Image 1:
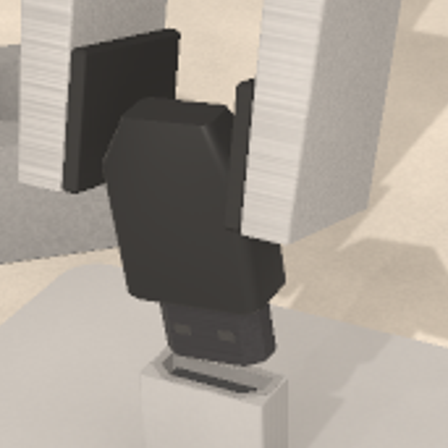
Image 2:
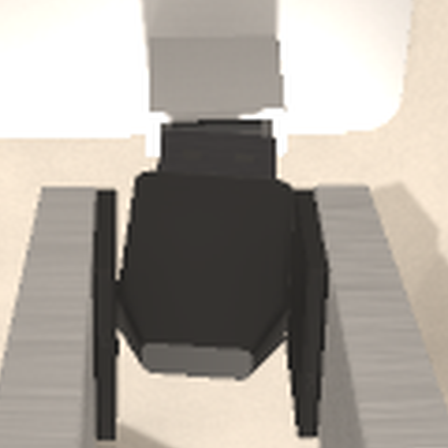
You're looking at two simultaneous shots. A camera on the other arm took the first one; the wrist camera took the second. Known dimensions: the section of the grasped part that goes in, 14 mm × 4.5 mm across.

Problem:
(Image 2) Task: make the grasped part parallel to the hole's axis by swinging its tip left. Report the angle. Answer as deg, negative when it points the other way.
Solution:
7

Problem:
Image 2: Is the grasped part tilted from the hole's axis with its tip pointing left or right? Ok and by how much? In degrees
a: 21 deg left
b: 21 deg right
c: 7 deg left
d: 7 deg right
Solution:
d

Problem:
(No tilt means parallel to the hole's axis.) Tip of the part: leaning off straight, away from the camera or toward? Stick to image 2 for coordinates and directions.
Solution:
Toward

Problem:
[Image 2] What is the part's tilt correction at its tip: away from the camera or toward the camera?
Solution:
The tip needs 3° away from the camera.

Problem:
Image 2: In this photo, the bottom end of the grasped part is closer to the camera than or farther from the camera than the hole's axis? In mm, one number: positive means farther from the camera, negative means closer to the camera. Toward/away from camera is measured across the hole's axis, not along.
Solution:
-0.9

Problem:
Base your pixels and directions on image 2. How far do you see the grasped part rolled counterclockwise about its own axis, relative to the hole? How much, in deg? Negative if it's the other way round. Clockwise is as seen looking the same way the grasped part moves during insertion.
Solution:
-1
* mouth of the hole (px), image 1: (213, 374)
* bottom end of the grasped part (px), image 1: (218, 352)
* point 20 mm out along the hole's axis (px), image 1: (208, 232)
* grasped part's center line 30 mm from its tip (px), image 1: (179, 133)
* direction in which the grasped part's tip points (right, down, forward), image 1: [0.12, 0.85, 0.52]
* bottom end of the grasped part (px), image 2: (220, 144)
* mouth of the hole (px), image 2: (216, 134)
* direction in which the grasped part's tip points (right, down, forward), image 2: [0.11, -0.59, 0.80]
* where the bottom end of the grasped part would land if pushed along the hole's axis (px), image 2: (219, 128)
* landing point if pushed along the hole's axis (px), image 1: (219, 371)
